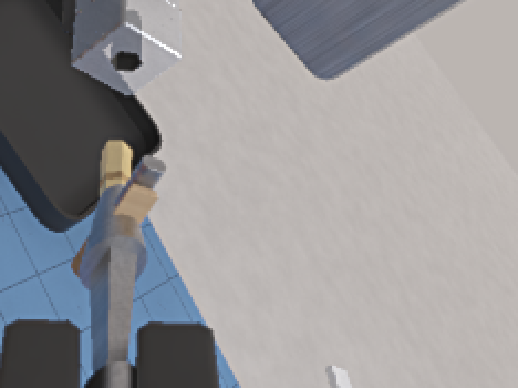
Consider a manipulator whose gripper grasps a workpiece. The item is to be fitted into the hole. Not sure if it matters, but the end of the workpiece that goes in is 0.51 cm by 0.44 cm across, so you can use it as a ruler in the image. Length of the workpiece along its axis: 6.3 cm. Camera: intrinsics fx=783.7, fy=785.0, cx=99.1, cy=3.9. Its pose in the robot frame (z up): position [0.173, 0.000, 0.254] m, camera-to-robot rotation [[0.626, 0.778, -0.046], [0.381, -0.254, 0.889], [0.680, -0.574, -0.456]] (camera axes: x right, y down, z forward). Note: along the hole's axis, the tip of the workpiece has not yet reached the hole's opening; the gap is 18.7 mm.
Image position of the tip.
(116, 149)

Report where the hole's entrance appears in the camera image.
(126, 62)

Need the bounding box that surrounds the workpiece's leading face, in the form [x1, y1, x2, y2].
[102, 139, 130, 159]

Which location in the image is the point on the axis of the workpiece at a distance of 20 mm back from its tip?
(113, 242)

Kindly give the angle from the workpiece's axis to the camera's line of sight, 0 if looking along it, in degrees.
43 degrees

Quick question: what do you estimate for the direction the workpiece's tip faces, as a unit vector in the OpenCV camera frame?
[0.04, -0.54, 0.84]

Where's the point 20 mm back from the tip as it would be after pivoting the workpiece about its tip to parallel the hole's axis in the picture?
(113, 258)

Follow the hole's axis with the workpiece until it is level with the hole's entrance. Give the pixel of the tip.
(118, 67)

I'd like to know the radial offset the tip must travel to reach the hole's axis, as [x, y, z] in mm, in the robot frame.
[0.1, -0.2, 2.1]

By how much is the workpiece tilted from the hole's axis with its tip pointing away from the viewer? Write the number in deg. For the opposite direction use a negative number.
12

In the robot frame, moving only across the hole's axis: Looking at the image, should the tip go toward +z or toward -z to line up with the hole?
+z

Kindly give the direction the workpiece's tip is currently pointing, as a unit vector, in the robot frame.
[-0.44, 0.90, -0.04]

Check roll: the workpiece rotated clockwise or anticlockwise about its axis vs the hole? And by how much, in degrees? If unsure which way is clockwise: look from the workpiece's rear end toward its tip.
Hard to tell from this view: probably between 2 degrees anticlockwise and 32 degrees anticlockwise. A closer look or another angle would help.
